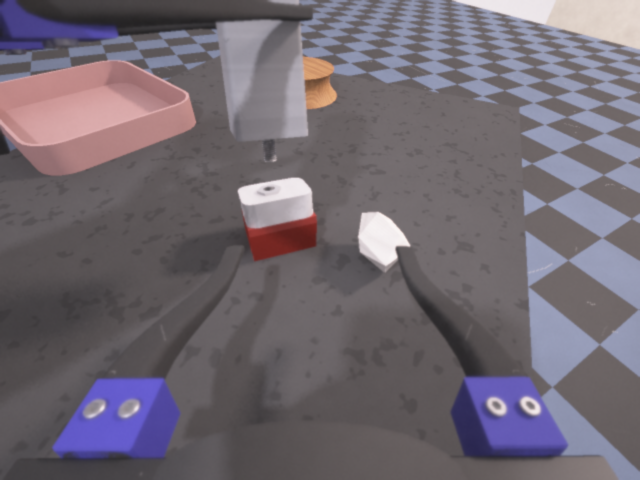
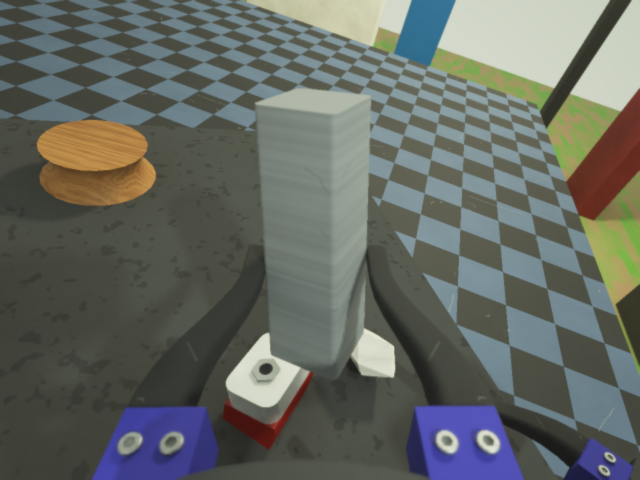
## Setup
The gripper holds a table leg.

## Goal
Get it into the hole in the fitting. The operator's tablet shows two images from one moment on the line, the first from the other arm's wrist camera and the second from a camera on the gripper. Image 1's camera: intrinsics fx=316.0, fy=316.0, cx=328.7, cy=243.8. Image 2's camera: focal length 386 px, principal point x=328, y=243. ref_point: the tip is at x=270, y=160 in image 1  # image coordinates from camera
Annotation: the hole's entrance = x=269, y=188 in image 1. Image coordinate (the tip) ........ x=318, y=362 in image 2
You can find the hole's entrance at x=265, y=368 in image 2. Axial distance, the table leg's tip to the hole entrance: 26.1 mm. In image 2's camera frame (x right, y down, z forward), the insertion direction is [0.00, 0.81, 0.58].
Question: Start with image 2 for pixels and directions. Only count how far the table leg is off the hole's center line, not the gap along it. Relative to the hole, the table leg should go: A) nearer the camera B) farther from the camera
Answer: B
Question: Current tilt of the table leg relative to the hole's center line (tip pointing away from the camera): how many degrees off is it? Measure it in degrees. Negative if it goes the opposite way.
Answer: -3
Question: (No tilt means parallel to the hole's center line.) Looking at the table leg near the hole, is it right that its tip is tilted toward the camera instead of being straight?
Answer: Yes
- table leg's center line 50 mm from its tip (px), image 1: x=257, y=32
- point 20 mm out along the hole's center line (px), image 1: x=263, y=155
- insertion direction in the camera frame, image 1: [0.05, 0.84, 0.54]
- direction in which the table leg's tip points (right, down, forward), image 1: [0.01, 0.87, 0.50]
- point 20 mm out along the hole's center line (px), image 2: x=262, y=342
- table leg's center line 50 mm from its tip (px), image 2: x=317, y=269
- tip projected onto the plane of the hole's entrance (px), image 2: x=319, y=397
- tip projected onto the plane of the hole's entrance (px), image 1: x=277, y=210
